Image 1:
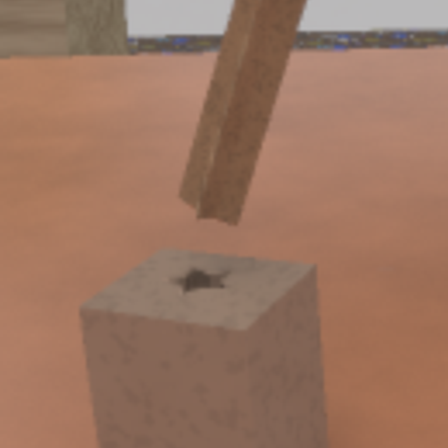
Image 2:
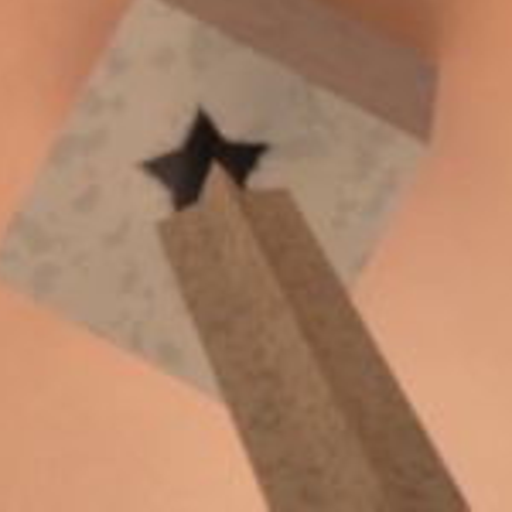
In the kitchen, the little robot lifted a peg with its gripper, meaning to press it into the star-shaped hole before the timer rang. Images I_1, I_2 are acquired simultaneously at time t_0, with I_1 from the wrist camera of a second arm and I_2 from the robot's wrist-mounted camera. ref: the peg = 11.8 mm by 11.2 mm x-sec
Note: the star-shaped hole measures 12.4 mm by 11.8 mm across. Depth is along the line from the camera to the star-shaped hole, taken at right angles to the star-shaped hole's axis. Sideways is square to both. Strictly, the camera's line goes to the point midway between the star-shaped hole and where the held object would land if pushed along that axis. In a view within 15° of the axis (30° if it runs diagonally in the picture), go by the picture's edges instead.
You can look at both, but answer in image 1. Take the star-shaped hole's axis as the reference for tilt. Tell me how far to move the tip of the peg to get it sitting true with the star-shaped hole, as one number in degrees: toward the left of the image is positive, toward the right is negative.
-18.6°

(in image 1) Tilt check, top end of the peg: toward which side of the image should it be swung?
Left

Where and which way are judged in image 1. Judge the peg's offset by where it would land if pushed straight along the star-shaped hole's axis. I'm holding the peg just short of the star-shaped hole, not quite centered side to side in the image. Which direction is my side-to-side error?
Rightward.

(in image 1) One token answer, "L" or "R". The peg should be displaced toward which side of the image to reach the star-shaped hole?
L

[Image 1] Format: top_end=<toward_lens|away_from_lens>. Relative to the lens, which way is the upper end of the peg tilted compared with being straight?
top_end=toward_lens

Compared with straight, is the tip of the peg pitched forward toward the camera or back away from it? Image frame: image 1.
The tip is pitched back away from the camera.

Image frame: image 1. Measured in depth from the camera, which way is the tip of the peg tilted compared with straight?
Away from the camera

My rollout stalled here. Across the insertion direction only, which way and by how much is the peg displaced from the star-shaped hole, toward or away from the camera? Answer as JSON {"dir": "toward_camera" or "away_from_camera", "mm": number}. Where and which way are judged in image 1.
{"dir": "toward_camera", "mm": 1}

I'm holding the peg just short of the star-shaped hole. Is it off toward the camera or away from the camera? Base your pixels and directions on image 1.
It's off toward the camera.

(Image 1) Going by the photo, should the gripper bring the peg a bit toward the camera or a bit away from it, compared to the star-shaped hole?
A bit away from the camera, 1 mm.
